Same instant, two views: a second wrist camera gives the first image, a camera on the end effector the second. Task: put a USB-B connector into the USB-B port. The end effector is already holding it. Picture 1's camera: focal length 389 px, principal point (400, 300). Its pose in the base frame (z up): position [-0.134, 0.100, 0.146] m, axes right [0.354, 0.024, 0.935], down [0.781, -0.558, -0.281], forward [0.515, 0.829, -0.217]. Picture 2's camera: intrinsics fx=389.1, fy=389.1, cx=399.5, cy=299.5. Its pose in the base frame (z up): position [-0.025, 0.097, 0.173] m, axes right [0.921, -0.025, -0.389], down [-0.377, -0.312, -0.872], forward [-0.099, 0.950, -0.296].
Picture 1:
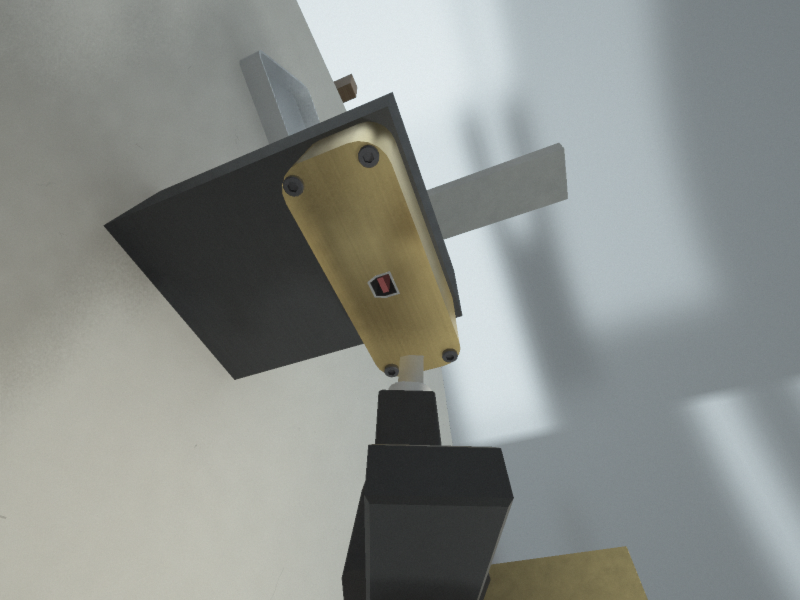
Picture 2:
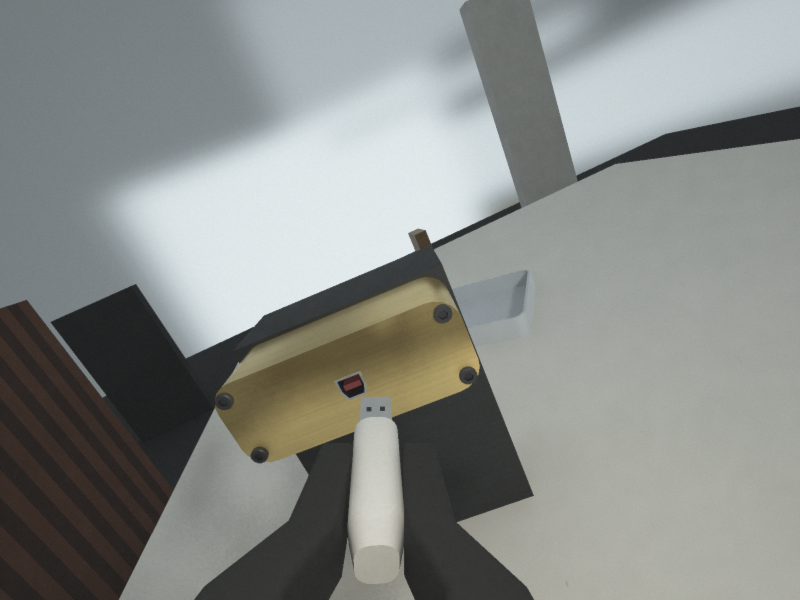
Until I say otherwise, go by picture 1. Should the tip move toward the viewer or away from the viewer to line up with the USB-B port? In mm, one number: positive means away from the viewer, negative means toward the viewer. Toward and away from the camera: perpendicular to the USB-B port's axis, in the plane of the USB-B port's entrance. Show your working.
Picture 1: tip at (411, 363), USB-B port at (382, 286)
Picture 2: tip at (376, 407), USB-B port at (352, 386)
Let g be the gap along the axis, d the offset away from picture 1's camera, and s the offset to the right in picture 1
s ≈ 11.0 mm
In picture 1 it looks 23.2 mm out along the axis: 0.53 g + 0.84 d - 0.06 s = 23.2
In picture 2 it looks 7.4 mm across the axis (right is positive): 0.98 d - 0.18 s = 7.4
Solving: g = 29.8 mm, d = 9.6 mm
Answer: -9.6
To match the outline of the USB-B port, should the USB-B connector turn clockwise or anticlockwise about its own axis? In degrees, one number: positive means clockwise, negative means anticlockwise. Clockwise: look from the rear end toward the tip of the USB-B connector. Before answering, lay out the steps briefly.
Across its tip, its midline runs from (399, 362) to (422, 364)
Matched to the USB-B port, that would run from (400, 366) to (422, 361)
So it's rolled about 23° clockwise
Answer: -23
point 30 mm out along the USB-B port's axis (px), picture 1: (376, 338)
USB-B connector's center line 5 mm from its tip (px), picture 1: (410, 375)
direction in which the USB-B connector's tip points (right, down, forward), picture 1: [0.06, -0.59, 0.81]
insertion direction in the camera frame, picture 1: [0.02, -0.56, 0.83]
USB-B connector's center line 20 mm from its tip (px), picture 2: (376, 460)
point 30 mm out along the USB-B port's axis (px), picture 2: (342, 441)
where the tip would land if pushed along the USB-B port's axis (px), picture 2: (378, 358)
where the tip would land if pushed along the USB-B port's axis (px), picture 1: (411, 309)
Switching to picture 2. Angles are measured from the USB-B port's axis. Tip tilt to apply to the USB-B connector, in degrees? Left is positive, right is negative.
-2°
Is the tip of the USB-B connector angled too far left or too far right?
Too far left
